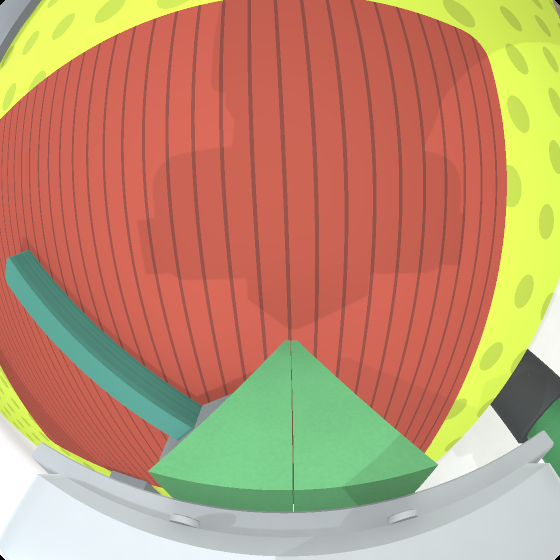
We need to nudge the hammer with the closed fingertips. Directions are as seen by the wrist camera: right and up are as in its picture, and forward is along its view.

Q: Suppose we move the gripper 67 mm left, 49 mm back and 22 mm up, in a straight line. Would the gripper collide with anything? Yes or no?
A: No

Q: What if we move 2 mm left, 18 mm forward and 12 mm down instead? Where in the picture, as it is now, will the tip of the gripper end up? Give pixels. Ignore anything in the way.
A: (285, 365)

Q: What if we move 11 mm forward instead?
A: (289, 344)
